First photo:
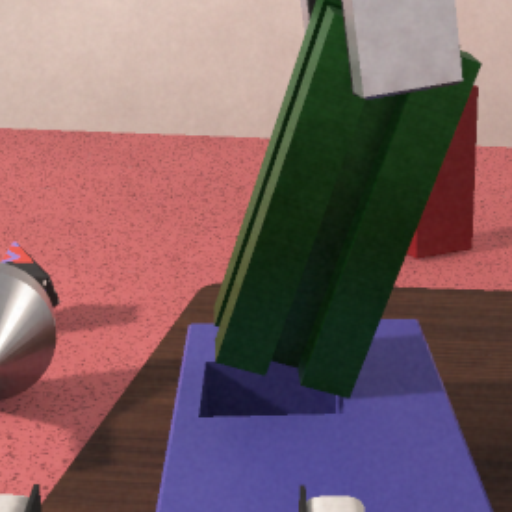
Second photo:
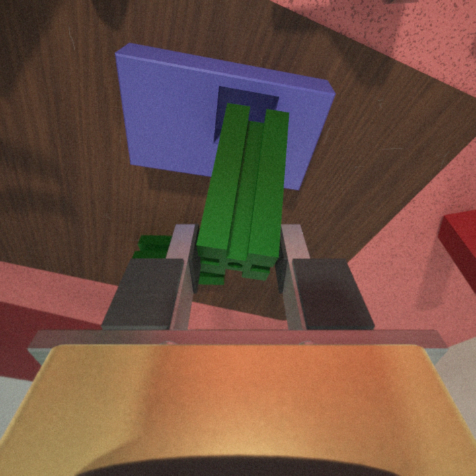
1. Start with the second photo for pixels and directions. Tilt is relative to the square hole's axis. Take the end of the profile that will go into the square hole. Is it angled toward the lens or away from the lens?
Toward the lens

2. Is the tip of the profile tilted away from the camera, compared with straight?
No

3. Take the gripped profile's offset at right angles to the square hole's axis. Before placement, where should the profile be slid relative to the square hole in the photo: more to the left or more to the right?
It should be slid more to the left.

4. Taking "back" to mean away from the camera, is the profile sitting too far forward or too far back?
too far back

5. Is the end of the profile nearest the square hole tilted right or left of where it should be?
right

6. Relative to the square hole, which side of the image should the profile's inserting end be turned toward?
Left

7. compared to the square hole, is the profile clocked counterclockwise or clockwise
counterclockwise

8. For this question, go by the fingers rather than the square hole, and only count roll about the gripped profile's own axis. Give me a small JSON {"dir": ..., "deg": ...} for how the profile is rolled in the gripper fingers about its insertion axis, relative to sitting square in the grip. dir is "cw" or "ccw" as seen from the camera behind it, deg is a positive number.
{"dir": "cw", "deg": 4.0}
